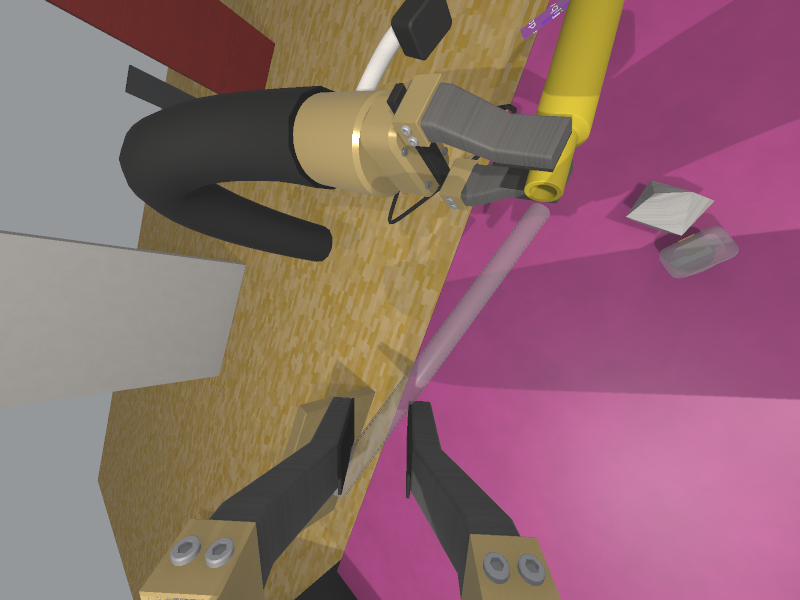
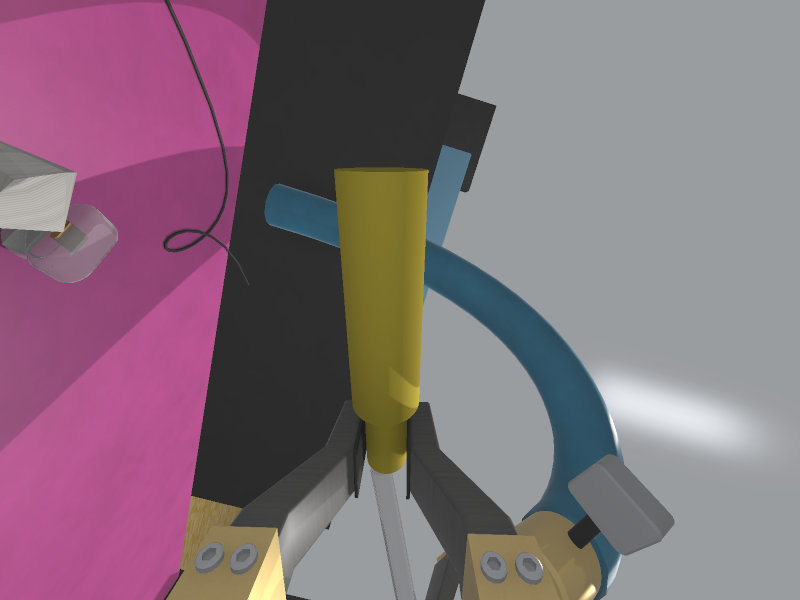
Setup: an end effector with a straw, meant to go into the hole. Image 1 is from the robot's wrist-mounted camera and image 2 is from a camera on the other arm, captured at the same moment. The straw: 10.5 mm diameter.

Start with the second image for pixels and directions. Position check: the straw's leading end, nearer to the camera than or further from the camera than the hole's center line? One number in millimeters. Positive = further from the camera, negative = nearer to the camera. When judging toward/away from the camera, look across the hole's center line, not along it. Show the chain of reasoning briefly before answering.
The second image: tip at (381, 467), hole at (386, 456)
The first image: tip at (540, 210), hole at (542, 192)
Let g be the gap along the axis, d the offset away from the second image's camera, and s the offset to the right in the second image
s ≈ -2.7 mm
In the second image it looks 4.8 mm out along the axis: 0.62 g - 0.79 d - 0.01 s = 4.8
In the first image it looks 8.6 mm out along the axis: 0.85 g - 0.08 d - 0.52 s = 8.6
Solving: g = 8.5 mm, d = 0.7 mm
Answer: 0.7
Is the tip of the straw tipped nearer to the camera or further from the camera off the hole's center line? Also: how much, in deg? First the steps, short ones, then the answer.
Tip at (381, 467)
50 mm back along its center line: (398, 557)
If it were straight, that would be at (383, 529)
The difference has a component of 31.5 px nearer to the camera
At about 2.15 px/mm, that's 31.5 / 2.15 = 14.7 mm
Its rear end leans asin(14.7 / 50) = 17° that way, so its tip points further from the camera
Answer: Further, 17 deg
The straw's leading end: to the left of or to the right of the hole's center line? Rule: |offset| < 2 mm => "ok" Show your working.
Tip at (381, 467), hole at (386, 456)
Gap along the axis ≈ 8.5 mm
Pushed straight in, it lands at (381, 455)
Its miss has a component of 5.8 px to the left
Scale that way ≈ 2.15 px/mm
Offset = 5.8 / 2.15 = 2.7 mm
Answer: Left
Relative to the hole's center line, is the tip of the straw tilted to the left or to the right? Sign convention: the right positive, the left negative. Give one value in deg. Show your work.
Tip at (381, 467)
50 mm back along its center line: (398, 557)
If it were straight, that would be at (383, 529)
The difference has a component of 14.1 px to the right
At about 1.91 px/mm, that's 14.1 / 1.91 = 7.4 mm
Its rear end leans asin(7.4 / 50) = 9° that way, so its tip points to the left
Answer: -9
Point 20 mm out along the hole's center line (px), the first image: (532, 228)
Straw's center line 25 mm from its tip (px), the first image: (512, 248)
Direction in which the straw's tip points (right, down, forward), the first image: [0.61, -0.78, 0.13]
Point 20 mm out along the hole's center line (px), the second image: (387, 484)
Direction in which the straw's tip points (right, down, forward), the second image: [-0.16, -0.98, -0.15]
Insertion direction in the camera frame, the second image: [0.01, -0.90, -0.43]
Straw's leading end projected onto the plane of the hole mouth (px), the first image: (544, 195)
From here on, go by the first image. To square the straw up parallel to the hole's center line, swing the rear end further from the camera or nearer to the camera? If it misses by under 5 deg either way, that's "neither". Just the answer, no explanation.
Further
